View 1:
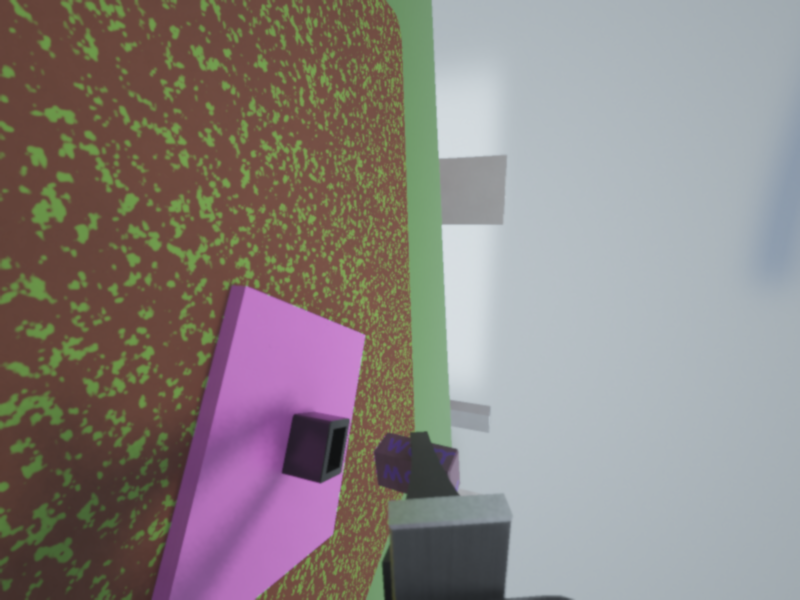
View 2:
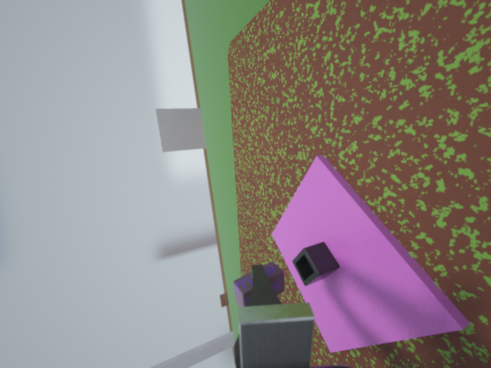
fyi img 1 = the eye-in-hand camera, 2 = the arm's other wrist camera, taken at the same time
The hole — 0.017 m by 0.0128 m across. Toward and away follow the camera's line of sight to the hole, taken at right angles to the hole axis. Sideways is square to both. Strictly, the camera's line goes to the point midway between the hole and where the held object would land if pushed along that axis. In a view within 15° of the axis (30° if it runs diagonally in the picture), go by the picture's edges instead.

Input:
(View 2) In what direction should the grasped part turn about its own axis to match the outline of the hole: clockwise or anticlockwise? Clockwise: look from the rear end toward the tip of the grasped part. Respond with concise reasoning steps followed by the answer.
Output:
Across its tip, its midline runs from (273, 270) to (284, 280)
Matched to the hole, that would run from (274, 268) to (283, 283)
So it's rolled about 32° anticlockwise
Answer: Clockwise
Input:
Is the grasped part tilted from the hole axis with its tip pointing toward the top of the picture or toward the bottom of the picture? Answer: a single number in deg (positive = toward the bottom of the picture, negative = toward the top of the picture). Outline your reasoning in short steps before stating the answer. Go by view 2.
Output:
Tip at (278, 275)
30 mm back along its center line: (239, 297)
If it were straight, that would be at (236, 291)
The difference has a component of 7.4 px toward the bottom of the picture
At about 1.87 px/mm, that's 7.4 / 1.87 = 4.0 mm
Its rear end leans asin(4.0 / 30) = 8° that way, so its tip points toward the top of the picture
Answer: -8
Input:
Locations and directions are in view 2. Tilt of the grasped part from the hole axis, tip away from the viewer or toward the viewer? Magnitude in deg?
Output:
Away, 2°
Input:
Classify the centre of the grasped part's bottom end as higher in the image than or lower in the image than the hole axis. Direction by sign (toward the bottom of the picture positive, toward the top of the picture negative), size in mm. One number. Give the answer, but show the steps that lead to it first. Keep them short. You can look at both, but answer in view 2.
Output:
Tip at (278, 275), hole at (304, 267)
Gap along the axis ≈ 19.7 mm
Pushed straight in, it lands at (303, 266)
Its miss has a component of 1.4 px toward the top of the picture
Scale that way ≈ 1.6 px/mm
Offset = 1.4 / 1.6 = 0.9 mm
Answer: -0.9
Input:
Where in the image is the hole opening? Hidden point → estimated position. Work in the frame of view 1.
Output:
(336, 448)
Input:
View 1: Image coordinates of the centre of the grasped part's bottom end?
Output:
(381, 457)
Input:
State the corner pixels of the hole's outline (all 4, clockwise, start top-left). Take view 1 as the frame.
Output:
(333, 428), (346, 426), (339, 467), (325, 474)
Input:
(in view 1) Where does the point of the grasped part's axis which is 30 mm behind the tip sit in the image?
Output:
(454, 477)
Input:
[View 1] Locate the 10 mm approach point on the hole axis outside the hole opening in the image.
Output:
(358, 453)
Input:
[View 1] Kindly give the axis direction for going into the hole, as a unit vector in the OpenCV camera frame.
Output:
[-0.95, -0.07, 0.30]
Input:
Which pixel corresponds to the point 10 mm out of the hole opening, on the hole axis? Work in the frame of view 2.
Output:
(292, 272)
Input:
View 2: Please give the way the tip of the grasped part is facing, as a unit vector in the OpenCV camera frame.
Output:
[0.85, -0.24, 0.46]
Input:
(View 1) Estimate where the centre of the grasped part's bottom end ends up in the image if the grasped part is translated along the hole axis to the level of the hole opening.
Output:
(337, 448)
